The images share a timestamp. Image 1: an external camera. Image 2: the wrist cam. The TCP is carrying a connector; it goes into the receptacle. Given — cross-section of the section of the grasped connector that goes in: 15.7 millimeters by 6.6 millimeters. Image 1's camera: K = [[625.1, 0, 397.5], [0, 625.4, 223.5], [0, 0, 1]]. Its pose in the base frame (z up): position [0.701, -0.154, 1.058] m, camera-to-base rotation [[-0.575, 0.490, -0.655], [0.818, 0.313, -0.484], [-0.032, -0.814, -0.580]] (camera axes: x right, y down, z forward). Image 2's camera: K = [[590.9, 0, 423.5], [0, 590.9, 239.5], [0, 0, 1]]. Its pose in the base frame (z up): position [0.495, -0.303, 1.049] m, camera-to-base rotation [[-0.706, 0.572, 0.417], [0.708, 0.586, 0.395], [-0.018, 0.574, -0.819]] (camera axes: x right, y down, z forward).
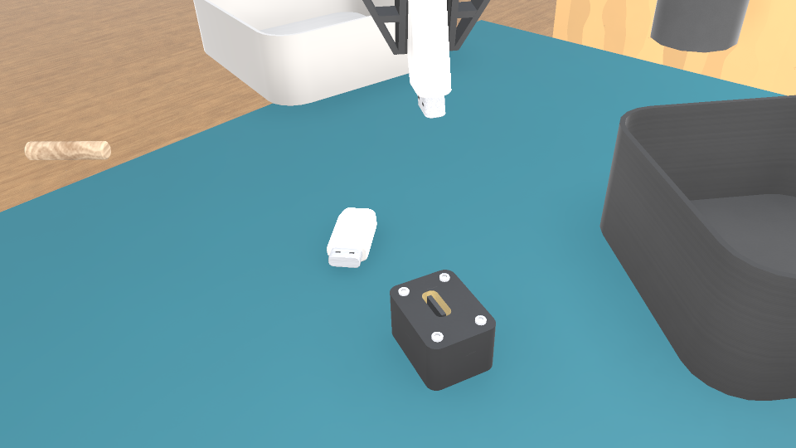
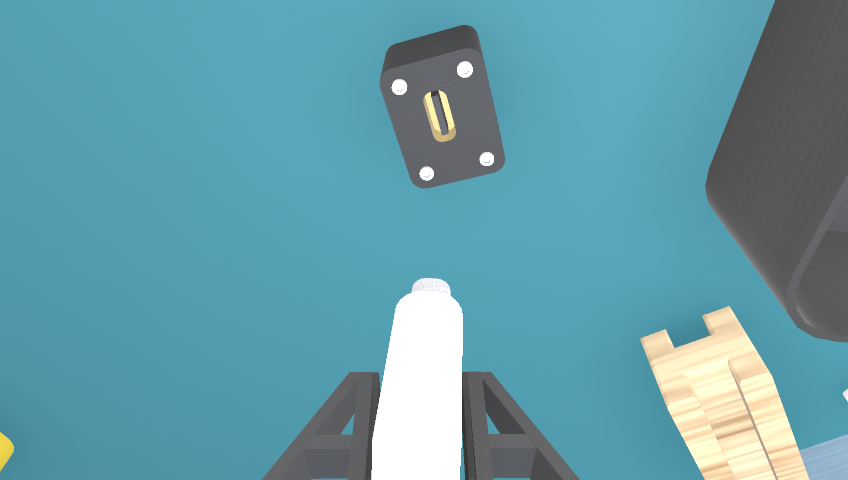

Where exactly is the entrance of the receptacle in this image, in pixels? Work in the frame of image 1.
(436, 303)
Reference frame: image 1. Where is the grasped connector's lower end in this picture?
(431, 109)
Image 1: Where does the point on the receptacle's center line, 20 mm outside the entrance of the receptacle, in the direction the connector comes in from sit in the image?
(436, 264)
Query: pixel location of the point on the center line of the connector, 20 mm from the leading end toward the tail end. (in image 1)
(427, 47)
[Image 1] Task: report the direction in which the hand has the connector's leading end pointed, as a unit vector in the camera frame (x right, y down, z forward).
[0.09, 0.86, 0.50]
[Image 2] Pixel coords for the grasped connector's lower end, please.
(430, 315)
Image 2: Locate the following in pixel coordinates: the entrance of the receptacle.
(439, 116)
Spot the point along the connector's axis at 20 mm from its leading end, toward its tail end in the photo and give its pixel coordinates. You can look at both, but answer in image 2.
(423, 397)
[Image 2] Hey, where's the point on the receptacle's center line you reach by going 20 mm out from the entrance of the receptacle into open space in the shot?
(440, 147)
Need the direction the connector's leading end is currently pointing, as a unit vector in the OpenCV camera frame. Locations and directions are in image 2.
[0.06, -0.49, 0.87]
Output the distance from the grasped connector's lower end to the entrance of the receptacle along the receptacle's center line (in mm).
85.1
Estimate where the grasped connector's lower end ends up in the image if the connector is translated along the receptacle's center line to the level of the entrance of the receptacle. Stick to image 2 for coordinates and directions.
(433, 118)
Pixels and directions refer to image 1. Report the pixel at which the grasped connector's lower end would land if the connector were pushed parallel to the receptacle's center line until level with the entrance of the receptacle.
(431, 305)
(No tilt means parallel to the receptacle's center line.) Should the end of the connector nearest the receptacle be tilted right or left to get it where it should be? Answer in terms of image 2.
left
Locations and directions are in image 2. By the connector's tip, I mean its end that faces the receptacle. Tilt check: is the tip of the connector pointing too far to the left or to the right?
right
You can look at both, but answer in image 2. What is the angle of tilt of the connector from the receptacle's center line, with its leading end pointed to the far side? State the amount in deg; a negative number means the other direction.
6
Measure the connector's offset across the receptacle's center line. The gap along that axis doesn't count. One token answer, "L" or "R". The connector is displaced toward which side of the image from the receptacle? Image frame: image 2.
L
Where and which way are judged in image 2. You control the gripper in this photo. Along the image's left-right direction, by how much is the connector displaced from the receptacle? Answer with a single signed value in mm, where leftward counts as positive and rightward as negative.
+2.0 mm
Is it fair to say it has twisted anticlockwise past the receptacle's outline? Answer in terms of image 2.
No
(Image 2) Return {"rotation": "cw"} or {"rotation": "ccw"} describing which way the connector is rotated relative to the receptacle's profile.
{"rotation": "cw"}
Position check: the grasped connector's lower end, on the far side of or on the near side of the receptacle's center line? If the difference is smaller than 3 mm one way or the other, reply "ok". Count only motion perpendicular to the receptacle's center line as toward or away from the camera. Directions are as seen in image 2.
ok
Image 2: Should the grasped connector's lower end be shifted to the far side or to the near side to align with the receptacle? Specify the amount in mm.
0.5 mm to the near side
